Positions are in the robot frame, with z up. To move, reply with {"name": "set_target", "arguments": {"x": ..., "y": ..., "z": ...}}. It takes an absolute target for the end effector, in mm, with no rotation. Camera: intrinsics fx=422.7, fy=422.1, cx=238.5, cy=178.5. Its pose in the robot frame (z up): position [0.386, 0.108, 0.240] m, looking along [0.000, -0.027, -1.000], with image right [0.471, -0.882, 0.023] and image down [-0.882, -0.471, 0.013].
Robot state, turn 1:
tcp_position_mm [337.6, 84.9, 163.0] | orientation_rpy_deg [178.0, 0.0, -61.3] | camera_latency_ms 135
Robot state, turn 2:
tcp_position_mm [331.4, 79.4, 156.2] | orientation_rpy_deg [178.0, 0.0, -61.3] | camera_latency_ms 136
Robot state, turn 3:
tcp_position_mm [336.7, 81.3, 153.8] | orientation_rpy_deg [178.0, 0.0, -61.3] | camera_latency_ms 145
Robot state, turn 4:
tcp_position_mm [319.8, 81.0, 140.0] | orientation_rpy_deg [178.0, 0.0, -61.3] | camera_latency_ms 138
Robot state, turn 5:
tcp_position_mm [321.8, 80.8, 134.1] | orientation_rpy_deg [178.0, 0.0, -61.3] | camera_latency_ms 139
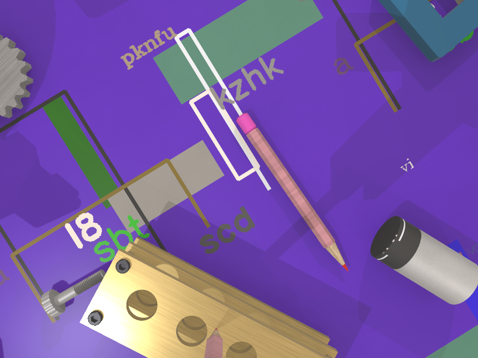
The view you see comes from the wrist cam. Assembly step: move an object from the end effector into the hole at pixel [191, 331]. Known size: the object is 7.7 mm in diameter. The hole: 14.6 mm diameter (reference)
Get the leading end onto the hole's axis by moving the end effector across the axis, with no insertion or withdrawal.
{"name": "set_target", "arguments": {"x": 315.5, "y": 90.5, "z": 134.1}}

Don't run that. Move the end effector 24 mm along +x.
{"name": "set_target", "arguments": {"x": 345.8, "y": 80.8, "z": 134.1}}

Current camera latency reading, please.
139 ms
